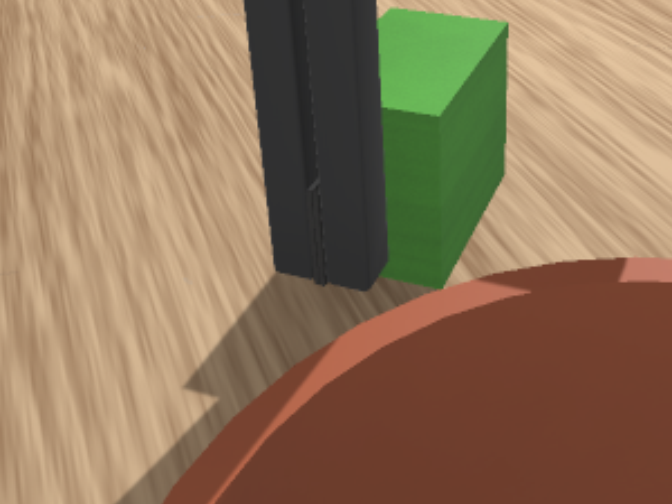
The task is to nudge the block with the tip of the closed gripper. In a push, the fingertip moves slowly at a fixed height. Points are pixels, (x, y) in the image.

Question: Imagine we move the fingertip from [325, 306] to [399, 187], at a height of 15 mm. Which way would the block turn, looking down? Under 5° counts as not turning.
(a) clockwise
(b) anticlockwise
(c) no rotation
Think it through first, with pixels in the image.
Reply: In the image, it goes mostly up.
The center of mass is at [414, 138]. Projected to the push's height, it's at [415, 161].
The push's line passes through the center of mass.
Pushing up, through the center of mass, slides it with almost no turn.
Answer: c
